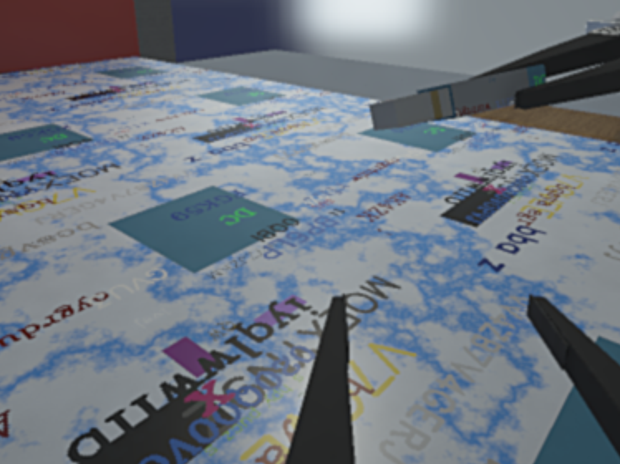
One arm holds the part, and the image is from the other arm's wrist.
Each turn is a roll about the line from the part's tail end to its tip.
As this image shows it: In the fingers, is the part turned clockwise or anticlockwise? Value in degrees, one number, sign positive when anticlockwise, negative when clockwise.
+18

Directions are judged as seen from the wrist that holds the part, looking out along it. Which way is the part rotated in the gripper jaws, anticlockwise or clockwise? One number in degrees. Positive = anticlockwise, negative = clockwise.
-18

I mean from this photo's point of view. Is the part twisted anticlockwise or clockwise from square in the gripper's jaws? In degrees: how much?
18° anticlockwise
